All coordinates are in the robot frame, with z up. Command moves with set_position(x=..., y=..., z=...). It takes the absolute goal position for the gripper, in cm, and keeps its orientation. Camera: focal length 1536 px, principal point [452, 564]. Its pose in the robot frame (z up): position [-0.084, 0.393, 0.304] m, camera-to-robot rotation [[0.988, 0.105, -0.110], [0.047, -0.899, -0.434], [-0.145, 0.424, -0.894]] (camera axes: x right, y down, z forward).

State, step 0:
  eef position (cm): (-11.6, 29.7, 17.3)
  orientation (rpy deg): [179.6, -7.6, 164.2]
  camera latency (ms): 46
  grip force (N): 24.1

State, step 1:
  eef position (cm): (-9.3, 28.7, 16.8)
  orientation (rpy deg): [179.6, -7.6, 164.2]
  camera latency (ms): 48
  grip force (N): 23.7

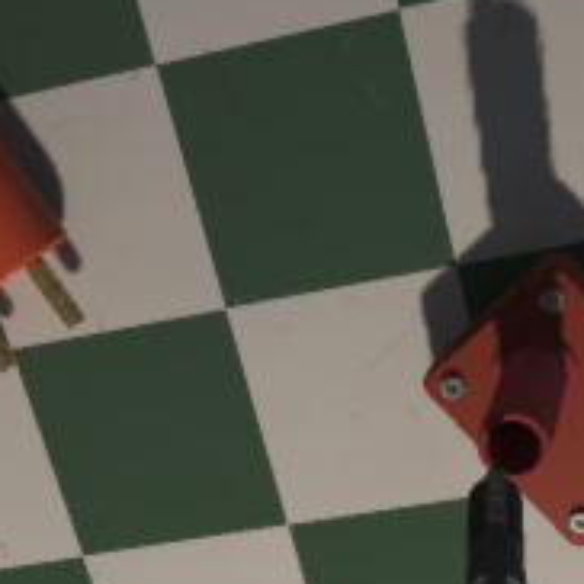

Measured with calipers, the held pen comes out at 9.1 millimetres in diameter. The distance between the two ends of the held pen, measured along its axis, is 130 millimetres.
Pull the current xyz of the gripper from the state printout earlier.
(-9.3, 28.7, 16.8)
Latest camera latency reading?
48 ms
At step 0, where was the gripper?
(-11.6, 29.7, 17.3)
